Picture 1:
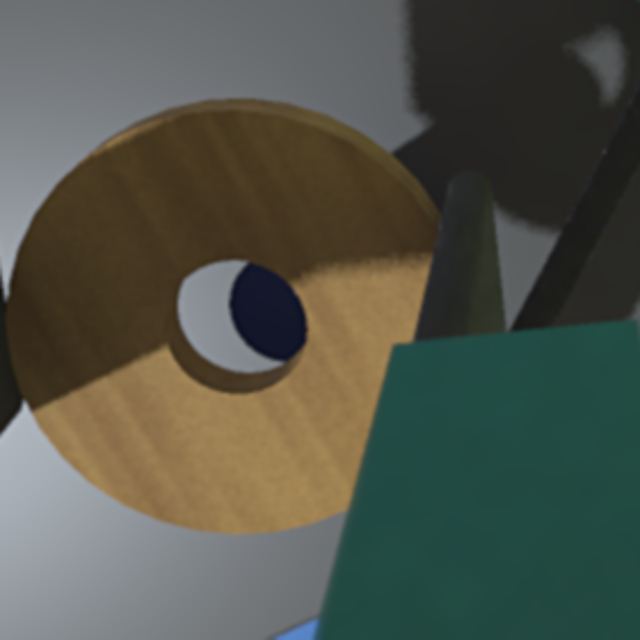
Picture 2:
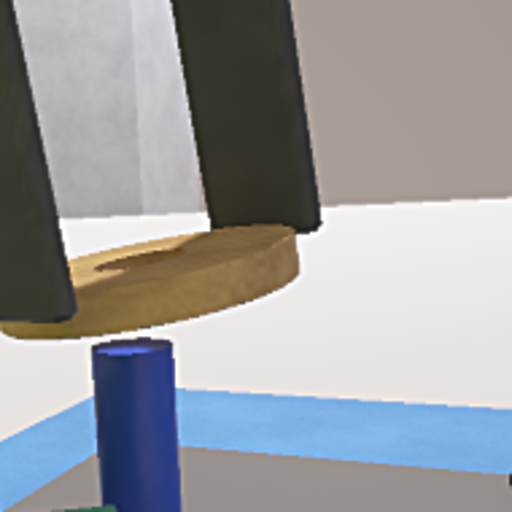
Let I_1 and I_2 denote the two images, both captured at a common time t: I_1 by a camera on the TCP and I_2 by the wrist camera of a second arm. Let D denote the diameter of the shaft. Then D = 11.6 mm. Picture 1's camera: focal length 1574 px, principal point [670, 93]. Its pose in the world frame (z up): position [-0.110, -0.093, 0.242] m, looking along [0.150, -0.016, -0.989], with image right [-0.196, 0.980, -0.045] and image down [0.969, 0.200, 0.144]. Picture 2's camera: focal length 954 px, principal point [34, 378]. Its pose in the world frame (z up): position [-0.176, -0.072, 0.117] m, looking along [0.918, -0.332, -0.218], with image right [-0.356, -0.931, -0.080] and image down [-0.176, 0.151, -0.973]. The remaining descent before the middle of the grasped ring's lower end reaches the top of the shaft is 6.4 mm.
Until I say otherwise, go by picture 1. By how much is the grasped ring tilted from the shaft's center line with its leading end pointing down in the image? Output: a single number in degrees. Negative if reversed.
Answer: -4

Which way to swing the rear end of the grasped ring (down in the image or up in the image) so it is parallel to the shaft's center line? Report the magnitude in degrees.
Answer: Up, 4°

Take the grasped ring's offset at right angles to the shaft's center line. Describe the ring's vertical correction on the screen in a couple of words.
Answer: Move it down

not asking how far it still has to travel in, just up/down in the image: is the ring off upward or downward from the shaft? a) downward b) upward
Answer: b
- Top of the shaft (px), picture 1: [286, 306]
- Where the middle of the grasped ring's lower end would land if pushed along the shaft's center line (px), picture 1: [267, 290]
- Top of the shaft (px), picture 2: [131, 345]
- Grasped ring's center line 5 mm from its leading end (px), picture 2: [139, 263]

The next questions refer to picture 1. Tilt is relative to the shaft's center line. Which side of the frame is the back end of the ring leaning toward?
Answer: Right

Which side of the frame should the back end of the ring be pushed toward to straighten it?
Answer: Left
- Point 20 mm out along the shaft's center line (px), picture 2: [123, 199]
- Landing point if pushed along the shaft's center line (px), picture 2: [149, 344]
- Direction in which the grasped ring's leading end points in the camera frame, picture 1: [-0.08, -0.20, 0.98]
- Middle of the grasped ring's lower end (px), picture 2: [146, 298]
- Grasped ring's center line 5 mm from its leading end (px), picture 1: [237, 326]
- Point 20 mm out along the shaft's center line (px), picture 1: [220, 370]
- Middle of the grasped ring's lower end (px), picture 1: [247, 308]
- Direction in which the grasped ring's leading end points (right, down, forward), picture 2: [0.21, 0.95, 0.23]

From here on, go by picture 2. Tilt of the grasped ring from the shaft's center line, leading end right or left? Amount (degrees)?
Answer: Right, 8°

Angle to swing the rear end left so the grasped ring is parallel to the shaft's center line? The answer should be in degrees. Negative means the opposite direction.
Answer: -8
